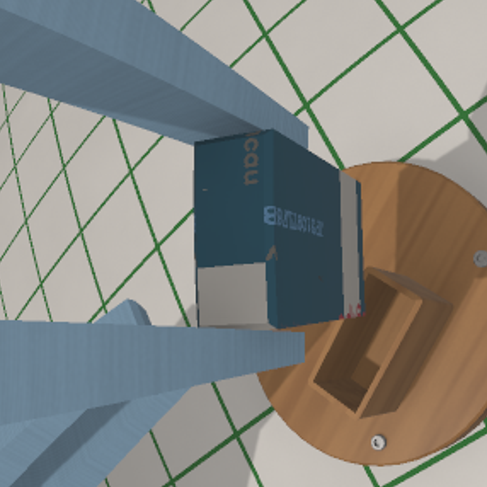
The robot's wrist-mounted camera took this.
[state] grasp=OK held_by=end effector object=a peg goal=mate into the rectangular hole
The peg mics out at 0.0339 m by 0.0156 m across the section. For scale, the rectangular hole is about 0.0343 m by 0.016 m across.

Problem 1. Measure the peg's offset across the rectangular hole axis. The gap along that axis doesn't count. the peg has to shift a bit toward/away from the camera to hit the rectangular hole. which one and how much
toward, 7 mm
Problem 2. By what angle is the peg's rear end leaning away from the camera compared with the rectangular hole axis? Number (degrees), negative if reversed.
-14.2
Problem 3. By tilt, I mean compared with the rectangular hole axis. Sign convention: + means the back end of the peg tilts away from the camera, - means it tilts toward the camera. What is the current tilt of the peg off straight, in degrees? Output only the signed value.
-14.2
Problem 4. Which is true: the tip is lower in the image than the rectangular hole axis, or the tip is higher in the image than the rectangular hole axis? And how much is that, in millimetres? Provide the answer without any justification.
higher, 23 mm
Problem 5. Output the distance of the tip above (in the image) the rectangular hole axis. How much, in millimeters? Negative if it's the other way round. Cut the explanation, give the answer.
23
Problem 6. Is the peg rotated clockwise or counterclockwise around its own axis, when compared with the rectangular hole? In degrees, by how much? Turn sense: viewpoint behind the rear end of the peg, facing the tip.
counterclockwise, 31.8 deg
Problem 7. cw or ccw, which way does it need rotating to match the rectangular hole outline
cw
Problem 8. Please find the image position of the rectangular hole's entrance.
[361, 343]
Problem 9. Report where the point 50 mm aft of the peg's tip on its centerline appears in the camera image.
[249, 234]
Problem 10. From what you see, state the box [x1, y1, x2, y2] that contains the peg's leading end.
[309, 188, 361, 312]
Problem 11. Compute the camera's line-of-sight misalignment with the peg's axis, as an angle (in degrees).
18.5 deg
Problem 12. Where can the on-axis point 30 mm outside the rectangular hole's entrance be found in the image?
[297, 342]
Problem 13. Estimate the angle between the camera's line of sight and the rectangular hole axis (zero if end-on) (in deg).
29.0 deg
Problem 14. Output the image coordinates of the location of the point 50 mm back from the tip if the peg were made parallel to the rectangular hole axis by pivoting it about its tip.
[199, 215]
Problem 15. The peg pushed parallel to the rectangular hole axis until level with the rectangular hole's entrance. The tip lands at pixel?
[352, 255]
